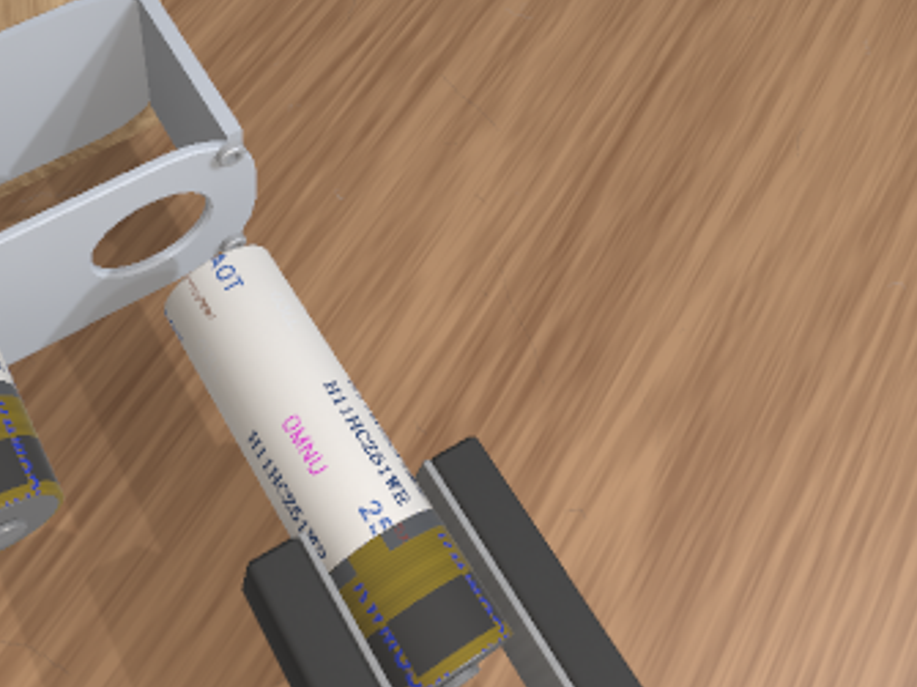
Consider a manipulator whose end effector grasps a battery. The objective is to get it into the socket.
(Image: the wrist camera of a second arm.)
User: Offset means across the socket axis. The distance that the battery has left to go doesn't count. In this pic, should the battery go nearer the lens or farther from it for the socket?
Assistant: Nearer

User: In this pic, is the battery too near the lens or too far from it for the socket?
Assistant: Too far

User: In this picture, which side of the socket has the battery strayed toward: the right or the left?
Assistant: It has strayed toward the right.
